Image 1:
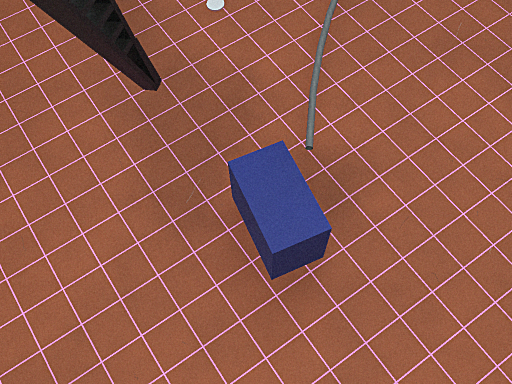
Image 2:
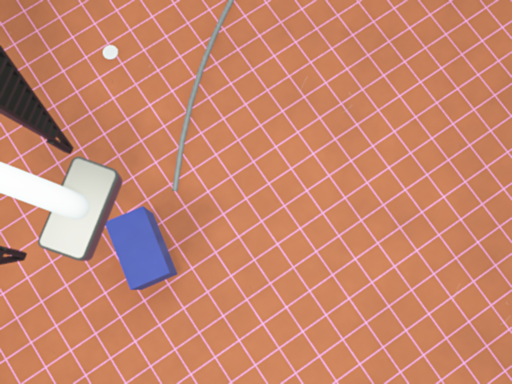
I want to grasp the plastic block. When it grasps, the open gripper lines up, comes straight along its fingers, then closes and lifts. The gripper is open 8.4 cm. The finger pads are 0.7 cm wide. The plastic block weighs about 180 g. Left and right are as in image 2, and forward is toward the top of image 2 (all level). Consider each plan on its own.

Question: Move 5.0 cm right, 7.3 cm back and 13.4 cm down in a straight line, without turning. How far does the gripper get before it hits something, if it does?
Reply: All the way

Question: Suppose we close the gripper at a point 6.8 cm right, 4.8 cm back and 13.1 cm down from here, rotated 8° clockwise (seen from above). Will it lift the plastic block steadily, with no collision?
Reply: No.

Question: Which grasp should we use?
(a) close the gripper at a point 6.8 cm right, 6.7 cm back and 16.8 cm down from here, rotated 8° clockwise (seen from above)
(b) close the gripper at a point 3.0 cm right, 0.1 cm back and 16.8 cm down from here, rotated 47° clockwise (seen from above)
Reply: (b)

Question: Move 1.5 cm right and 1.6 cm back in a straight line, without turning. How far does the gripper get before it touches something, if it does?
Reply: All the way

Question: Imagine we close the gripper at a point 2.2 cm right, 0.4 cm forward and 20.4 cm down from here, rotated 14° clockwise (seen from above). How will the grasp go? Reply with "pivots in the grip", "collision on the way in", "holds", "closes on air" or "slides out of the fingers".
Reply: collision on the way in

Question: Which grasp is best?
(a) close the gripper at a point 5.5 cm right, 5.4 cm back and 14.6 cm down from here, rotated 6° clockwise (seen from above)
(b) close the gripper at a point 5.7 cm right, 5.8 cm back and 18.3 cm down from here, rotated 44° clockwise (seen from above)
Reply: (b)

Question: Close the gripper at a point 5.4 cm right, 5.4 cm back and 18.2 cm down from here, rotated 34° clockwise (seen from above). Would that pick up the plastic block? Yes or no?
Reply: Yes

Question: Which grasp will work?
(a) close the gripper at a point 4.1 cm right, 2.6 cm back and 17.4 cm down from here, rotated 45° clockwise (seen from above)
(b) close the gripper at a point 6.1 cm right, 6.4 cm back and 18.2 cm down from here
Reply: (a)

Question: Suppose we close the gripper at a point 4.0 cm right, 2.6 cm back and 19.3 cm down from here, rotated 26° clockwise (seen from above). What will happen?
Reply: It's held firmly, and lifts cleanly.

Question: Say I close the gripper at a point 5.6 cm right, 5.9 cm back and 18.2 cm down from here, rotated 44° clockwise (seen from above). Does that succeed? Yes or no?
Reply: Yes

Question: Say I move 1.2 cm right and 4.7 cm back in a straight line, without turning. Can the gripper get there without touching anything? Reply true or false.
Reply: true
